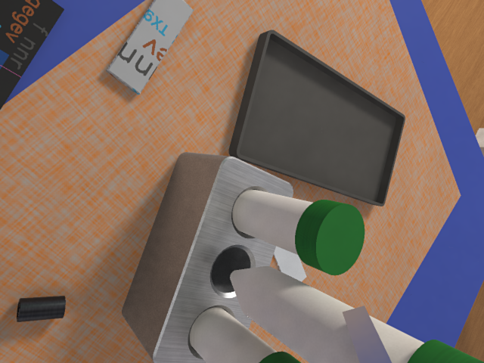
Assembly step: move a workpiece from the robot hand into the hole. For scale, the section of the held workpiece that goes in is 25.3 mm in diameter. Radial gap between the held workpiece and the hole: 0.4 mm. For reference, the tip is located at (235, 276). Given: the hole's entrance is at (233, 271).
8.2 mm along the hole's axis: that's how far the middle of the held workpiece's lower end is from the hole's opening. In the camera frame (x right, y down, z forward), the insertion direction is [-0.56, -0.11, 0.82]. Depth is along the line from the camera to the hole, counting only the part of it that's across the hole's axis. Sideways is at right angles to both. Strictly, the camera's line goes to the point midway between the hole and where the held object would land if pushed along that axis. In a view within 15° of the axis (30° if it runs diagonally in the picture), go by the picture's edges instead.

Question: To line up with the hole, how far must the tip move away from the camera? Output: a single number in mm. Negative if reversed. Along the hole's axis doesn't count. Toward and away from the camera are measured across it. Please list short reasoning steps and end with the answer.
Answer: Tip at (235, 276), hole at (233, 271)
Gap along the axis ≈ 8.2 mm
Pushed straight in, it lands at (226, 271)
Its miss has a component of 6.1 px toward the camera
Scale that way ≈ 1.43 px/mm
Offset = 6.1 / 1.43 = 4.3 mm
=> 4.3
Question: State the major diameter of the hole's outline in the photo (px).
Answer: 48 px
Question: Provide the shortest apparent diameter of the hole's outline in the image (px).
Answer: 37 px
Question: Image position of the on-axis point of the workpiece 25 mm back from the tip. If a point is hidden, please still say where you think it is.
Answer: (264, 293)
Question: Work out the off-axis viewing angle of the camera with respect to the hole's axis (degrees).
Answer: 39°
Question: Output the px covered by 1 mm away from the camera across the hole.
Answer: 1.4
